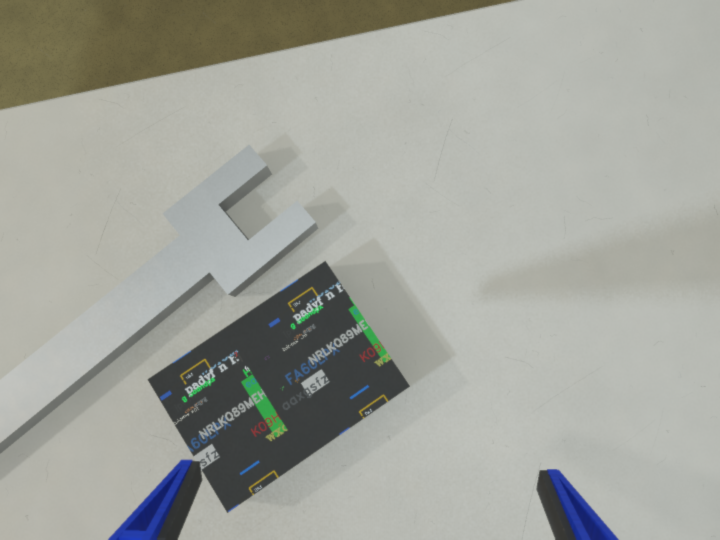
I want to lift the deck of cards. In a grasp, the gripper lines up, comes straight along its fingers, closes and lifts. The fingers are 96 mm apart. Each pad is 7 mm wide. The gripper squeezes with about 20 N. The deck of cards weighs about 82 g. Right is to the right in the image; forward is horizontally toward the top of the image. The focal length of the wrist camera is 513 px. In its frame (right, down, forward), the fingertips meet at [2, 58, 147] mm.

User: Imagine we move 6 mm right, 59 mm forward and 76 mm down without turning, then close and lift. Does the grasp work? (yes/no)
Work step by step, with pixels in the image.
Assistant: Open fingertips: [275, 293] and [489, 297]
Their height above the table: 5 mm
Way in: a finger hits the deck of cards at [259, 316].
Answer: no

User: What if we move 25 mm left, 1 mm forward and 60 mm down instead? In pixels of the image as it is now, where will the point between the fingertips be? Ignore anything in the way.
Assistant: [306, 432]

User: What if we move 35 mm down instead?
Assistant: [368, 448]

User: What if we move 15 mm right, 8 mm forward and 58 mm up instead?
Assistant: [449, 511]

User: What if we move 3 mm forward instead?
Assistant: [368, 464]

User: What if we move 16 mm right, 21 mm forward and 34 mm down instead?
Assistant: [413, 388]

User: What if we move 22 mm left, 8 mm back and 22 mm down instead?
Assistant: [302, 482]

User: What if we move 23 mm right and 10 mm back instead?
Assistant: [449, 510]

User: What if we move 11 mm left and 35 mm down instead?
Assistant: [336, 449]
